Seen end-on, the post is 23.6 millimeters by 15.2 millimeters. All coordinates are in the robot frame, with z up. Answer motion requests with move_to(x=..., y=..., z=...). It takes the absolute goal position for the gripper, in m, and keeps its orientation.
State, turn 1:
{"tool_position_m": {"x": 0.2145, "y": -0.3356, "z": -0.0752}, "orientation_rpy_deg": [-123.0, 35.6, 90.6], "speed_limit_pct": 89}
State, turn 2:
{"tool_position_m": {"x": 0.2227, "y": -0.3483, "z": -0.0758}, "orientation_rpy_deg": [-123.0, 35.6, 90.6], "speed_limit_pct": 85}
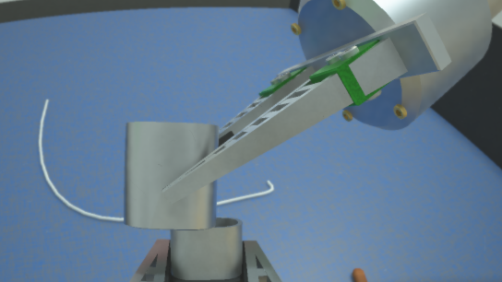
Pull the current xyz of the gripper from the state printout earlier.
{"x": 0.2227, "y": -0.3483, "z": -0.0758}
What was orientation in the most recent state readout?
[-123.0, 35.6, 90.6]
